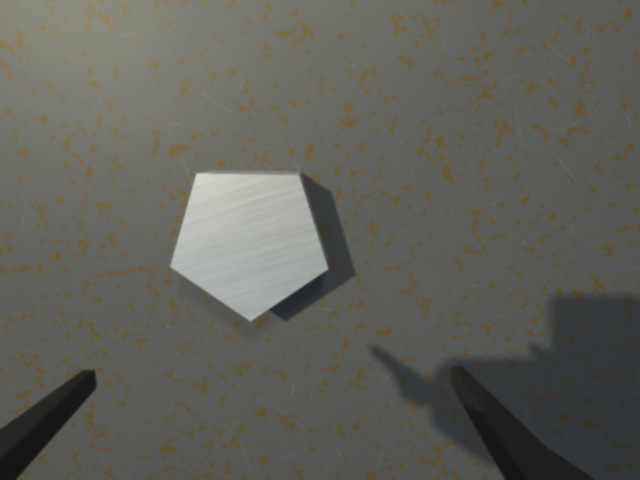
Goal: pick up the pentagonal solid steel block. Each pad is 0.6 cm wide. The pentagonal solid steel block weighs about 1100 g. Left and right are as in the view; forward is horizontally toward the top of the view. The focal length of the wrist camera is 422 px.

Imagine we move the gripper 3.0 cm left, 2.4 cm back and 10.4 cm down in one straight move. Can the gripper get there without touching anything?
Yes

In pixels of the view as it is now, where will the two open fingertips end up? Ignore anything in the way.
[144, 311] and [322, 310]

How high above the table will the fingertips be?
4.7 cm
